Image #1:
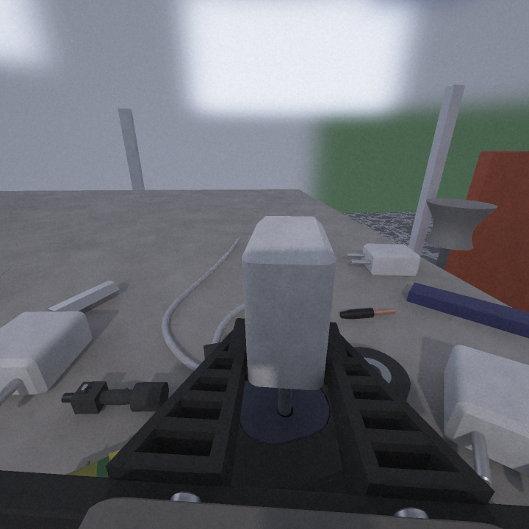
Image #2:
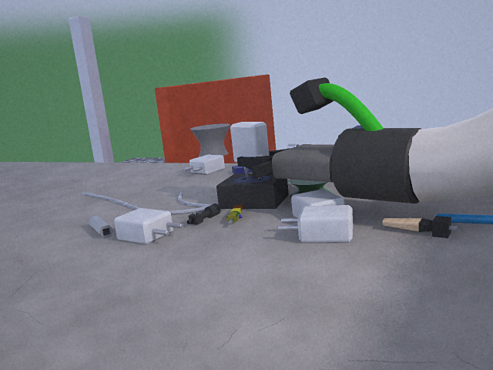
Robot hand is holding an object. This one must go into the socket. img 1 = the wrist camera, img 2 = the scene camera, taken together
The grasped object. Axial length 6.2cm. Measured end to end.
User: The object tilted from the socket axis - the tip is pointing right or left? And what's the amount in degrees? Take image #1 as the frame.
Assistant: Right, 1°
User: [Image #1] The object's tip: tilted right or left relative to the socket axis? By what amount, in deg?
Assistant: Right, 1°
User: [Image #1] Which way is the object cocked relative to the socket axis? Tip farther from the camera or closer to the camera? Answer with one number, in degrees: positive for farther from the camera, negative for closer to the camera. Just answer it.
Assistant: 1
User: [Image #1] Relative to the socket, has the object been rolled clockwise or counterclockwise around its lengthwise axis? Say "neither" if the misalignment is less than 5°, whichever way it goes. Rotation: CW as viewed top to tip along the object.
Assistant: Clockwise
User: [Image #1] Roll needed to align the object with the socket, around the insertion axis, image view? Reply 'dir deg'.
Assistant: ccw 21
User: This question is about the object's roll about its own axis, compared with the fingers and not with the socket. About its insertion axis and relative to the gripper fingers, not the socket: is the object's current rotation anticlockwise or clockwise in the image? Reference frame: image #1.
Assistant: clockwise
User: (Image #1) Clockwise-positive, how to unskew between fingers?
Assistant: -2°
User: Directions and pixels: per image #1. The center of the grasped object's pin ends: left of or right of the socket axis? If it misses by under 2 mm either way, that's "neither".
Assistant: Right
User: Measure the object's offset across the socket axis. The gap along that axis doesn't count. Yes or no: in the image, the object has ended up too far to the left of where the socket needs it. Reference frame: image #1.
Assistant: No
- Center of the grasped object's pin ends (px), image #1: (285,387)
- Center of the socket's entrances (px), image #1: (276,388)
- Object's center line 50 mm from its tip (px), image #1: (288,267)
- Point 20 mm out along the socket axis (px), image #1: (278,346)
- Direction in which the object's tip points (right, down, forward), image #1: [0.01, 0.92, 0.40]
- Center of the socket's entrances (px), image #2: (251,179)
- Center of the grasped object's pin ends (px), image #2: (253,178)
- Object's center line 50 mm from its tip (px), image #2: (248,133)
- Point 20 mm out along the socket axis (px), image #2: (250,161)
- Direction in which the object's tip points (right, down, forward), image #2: [0.10, 0.96, 0.25]
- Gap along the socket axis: 0 mm
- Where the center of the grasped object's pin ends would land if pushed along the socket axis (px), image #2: (253,178)
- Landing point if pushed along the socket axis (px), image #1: (285,388)
